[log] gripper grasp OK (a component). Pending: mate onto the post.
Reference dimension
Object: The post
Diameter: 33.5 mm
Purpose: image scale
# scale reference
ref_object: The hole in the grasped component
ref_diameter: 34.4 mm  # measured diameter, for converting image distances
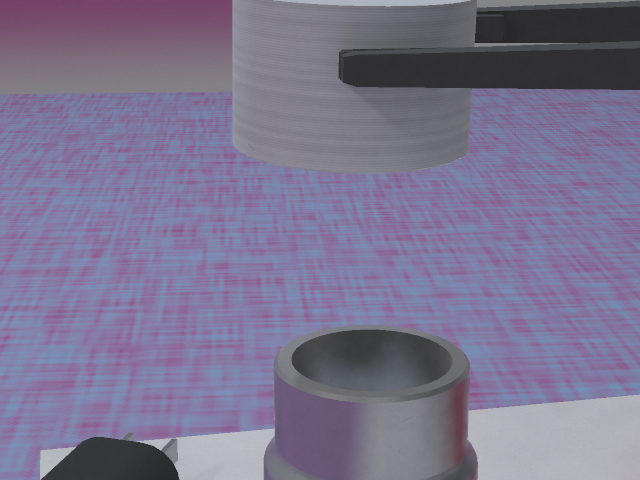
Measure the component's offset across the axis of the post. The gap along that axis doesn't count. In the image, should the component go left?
No
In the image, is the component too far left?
Yes
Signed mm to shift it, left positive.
-3.9 mm
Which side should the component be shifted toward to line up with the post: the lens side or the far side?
the far side
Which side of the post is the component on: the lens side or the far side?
the lens side
